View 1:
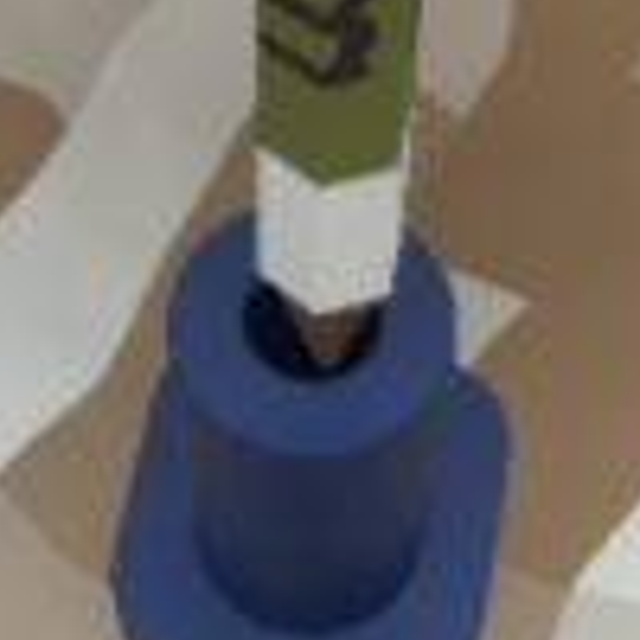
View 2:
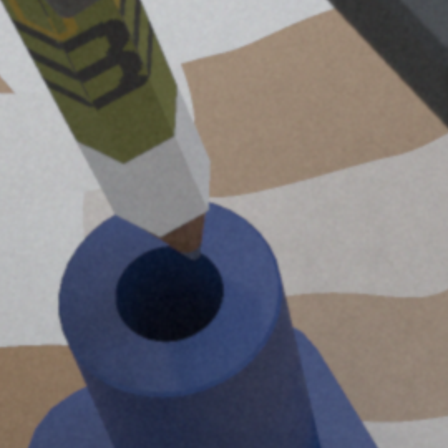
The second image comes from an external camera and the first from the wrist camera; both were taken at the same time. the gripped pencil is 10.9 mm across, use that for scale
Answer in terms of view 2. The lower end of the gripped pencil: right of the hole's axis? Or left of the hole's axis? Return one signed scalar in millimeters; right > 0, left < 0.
+3.8
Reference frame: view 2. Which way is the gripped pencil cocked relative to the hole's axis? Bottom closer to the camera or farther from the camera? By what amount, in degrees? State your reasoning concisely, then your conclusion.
If it were straight, the gripped pencil would be seen about 30° from end-on
It's seen about 29° from end-on
Its upper end leans 30 - 29 = 1° closer to the camera, so its bottom points farther from the camera
Answer: Farther, 1 deg
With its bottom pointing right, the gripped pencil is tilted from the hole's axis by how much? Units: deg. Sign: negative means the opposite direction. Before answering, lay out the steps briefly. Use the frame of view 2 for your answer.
Bottom at (194, 254)
30 mm back along its center line: (127, 115)
If it were straight, that would be at (148, 100)
The difference has a component of 23.8 px left
At about 10.71 px/mm, that's 23.8 / 10.71 = 2.2 mm
Its upper end leans asin(2.2 / 30) = 4° that way, so its bottom points right
Answer: +4
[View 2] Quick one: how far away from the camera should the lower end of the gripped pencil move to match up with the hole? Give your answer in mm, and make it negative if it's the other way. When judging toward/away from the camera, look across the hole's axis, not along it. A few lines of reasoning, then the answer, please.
View 2: bottom at (194, 254), hole at (169, 293)
View 1: bottom at (326, 361), hole at (312, 319)
Let g be the gap along the axis, d the offset away from view 2's camera, and s the offset to the right in view 2
s ≈ 3.8 mm
In view 2 it looks 3.1 mm out along the axis: 0.49 g + 0.87 d - 0.01 s = 3.1
In view 1 it looks -3.4 mm out along the axis: 0.47 g - 0.32 d - 0.82 s = -3.4
Solving: g = 1.3 mm, d = 2.9 mm
Answer: -2.9
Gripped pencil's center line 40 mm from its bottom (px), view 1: (340, 28)
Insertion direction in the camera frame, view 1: [-0.07, 0.62, 0.79]
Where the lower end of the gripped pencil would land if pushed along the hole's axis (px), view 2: (196, 261)
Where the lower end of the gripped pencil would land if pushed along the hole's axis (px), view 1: (326, 369)
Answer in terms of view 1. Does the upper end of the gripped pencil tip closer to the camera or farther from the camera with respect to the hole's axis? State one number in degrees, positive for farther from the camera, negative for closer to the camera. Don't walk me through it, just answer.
+5
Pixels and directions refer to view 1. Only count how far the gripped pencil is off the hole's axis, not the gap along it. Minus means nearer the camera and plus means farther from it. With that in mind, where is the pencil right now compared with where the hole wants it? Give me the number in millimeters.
-4.5 mm
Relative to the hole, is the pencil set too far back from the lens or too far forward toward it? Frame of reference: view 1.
Too far forward toward the lens, 4.5 mm.
